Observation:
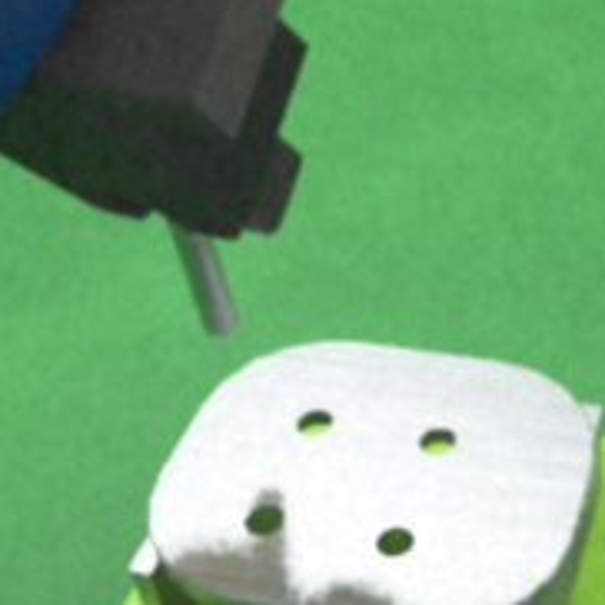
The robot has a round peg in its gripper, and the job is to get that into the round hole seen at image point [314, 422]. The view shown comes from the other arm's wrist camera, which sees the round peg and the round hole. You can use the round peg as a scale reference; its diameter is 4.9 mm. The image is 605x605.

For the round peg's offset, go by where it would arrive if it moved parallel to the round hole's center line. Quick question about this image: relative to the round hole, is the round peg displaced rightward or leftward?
It's displaced leftward.

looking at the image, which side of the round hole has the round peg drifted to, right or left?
left

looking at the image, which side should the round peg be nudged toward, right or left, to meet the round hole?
right

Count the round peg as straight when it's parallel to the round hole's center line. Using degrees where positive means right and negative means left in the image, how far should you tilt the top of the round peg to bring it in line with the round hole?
3°
